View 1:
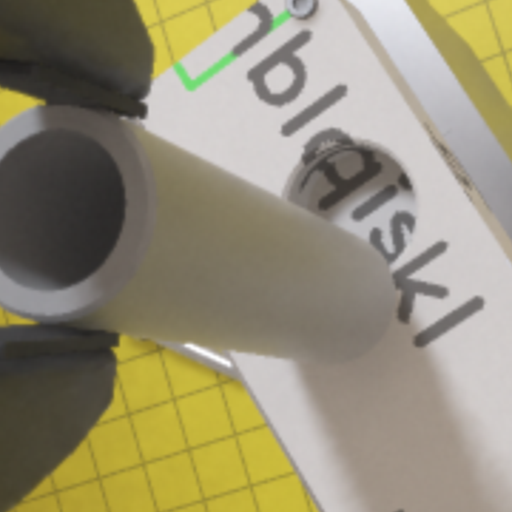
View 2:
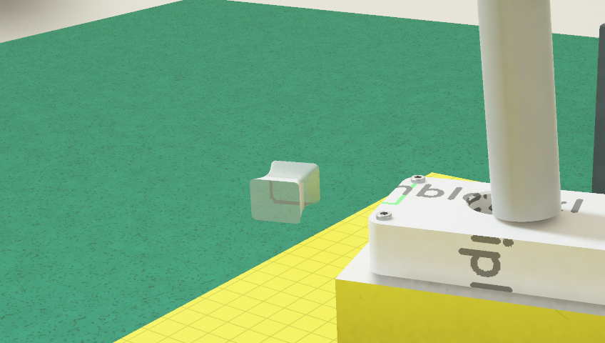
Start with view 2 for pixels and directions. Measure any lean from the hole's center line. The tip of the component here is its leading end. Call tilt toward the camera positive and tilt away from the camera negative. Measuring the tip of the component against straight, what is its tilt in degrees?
+3°
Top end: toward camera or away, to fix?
toward
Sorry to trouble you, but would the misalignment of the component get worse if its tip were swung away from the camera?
No
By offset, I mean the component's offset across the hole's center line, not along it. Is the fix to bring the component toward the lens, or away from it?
Away from the lens, 12 mm.
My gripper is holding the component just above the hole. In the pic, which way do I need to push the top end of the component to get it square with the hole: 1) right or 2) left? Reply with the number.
1
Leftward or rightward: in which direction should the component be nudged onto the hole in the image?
Leftward
